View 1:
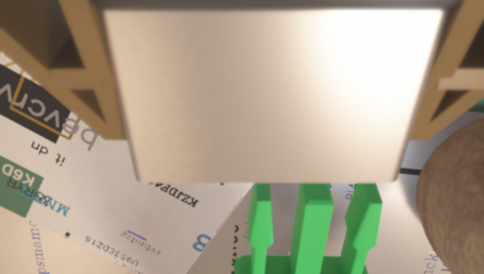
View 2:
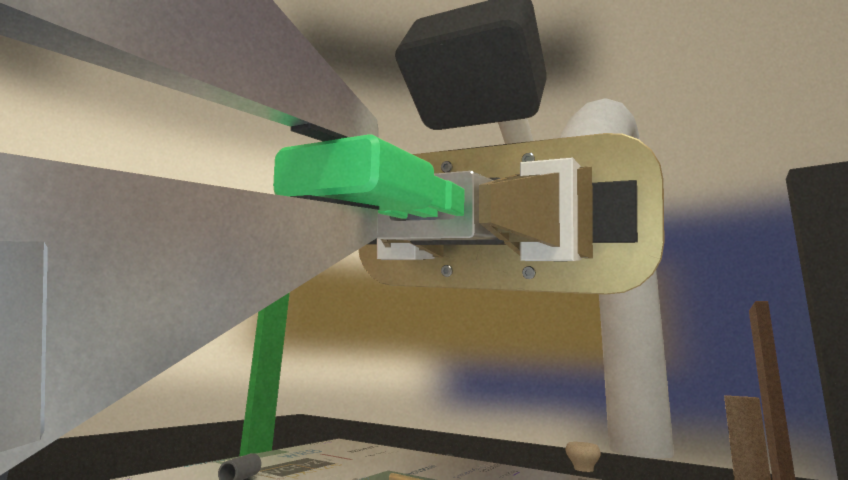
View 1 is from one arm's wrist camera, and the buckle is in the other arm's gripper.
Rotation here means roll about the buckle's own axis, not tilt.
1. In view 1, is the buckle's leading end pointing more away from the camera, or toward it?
toward

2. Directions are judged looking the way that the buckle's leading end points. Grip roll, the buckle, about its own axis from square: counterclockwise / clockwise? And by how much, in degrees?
counterclockwise, 0.1 degrees
